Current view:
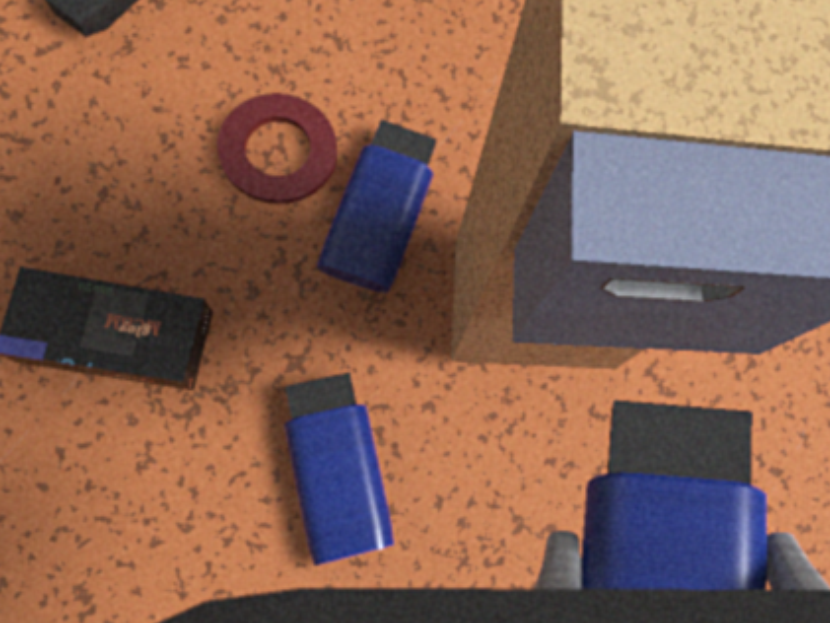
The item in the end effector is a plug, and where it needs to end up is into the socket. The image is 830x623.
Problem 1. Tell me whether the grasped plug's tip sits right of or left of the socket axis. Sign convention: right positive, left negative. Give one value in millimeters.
+1.0
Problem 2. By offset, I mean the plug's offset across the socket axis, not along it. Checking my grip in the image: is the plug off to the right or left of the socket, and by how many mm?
Right, 1.0 mm
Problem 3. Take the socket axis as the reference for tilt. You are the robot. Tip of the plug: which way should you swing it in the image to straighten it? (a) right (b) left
b
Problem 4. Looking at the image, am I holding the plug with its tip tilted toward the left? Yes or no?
No
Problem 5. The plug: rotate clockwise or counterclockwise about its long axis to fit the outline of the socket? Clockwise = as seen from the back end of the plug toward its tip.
Clockwise
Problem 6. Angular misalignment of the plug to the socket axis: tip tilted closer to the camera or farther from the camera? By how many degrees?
Farther, 8°
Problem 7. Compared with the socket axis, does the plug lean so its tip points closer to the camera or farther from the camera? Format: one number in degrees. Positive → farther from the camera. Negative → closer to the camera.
+8
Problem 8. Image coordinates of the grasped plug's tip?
(679, 412)
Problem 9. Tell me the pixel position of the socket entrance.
(669, 290)
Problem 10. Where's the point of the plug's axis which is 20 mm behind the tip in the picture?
(672, 571)
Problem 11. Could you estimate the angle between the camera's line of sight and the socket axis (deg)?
75°
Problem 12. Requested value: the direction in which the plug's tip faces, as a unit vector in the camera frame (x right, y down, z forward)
[0.08, -0.93, 0.37]
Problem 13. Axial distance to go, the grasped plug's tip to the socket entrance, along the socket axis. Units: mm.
17.3 mm
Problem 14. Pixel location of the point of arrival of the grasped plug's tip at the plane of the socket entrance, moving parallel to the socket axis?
(676, 284)
